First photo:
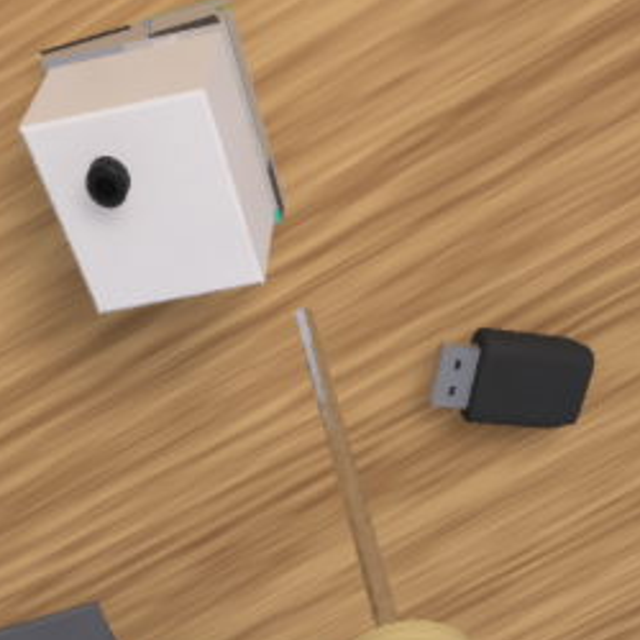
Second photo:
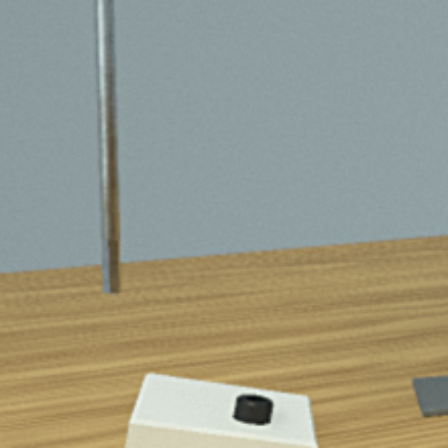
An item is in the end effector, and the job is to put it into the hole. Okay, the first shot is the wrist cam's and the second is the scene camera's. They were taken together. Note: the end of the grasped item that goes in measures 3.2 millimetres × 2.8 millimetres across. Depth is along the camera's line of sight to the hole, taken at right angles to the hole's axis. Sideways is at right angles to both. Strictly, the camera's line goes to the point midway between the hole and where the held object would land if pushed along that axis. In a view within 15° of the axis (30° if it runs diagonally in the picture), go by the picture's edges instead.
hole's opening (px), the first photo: (105, 188)
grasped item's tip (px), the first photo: (303, 315)
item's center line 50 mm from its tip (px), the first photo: (355, 506)
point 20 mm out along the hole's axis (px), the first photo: (84, 245)
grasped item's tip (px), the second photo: (112, 293)
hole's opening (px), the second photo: (255, 398)
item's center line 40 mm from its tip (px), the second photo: (106, 74)
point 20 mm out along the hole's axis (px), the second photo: (276, 291)
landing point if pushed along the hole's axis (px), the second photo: (103, 346)
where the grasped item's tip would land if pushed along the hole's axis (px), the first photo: (307, 285)
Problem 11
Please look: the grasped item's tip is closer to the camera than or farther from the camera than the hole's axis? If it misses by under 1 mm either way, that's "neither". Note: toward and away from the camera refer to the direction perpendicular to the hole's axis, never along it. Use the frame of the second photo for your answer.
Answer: farther
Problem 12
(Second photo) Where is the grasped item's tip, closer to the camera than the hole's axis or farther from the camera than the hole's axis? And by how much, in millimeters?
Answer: farther, 21.7 mm
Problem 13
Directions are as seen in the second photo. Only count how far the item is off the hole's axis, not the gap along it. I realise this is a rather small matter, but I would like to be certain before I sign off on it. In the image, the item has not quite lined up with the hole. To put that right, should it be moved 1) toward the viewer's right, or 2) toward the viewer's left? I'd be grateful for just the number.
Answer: 1
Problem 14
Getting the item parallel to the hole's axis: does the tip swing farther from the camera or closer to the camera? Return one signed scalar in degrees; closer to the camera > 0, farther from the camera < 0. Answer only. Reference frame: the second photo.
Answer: -5
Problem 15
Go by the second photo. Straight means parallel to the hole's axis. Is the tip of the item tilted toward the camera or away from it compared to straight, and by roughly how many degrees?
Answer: Toward the camera, 5°
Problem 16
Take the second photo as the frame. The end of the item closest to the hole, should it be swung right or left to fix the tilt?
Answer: It should be swung left.
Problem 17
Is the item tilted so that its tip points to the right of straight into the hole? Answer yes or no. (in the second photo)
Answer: yes
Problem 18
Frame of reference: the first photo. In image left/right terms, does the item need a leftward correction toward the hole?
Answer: Yes
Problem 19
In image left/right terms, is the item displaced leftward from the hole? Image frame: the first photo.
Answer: No
